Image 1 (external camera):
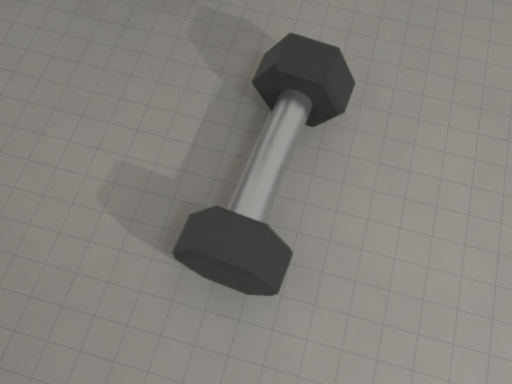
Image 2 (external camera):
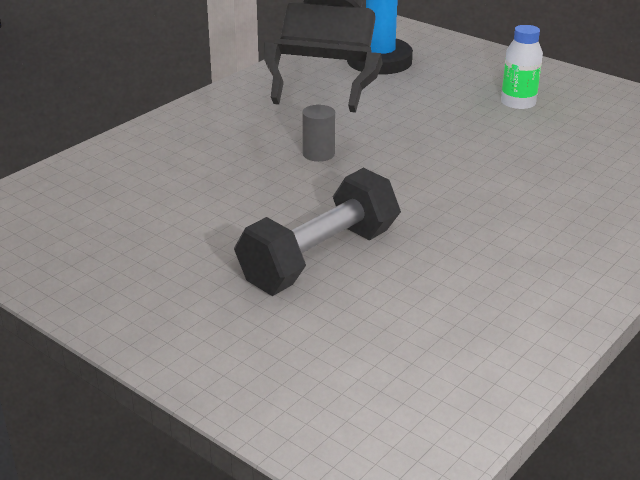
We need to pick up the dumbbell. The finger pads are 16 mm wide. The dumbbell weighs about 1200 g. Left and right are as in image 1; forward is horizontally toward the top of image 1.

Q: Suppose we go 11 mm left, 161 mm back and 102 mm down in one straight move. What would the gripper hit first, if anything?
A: The dumbbell
